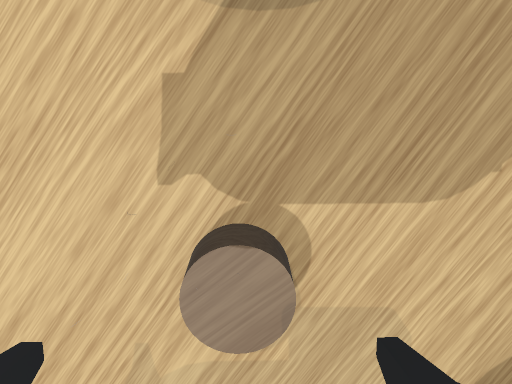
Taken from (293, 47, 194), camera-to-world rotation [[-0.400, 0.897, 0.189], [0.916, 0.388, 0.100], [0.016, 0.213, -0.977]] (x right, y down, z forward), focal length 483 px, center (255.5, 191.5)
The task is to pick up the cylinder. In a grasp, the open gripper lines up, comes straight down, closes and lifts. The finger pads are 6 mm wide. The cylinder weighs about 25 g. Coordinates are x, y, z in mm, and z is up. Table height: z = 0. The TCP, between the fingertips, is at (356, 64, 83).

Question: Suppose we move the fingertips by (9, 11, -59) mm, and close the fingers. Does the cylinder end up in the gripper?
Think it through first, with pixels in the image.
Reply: Open fingertips: (129, 297) and (351, 295)
Their height above the table: 24 mm
Way in: clear.
The fingers overlap it by 4 mm from their tips.
Width at the pads: 42 mm
Once gripped, the pads press on it head-on.
Weight: about 25 g
Center of mass: (238, 285), 0 mm horizontally from the middle of where it's gripped
The pads can hold that.
Answer: Yes

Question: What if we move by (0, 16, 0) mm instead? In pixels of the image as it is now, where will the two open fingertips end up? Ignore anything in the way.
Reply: (104, 373) and (432, 368)

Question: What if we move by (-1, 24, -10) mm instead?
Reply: (144, 359) and (447, 355)

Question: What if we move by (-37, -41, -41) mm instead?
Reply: (7, 132) and (278, 131)

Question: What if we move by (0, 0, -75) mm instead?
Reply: (120, 251) and (328, 248)
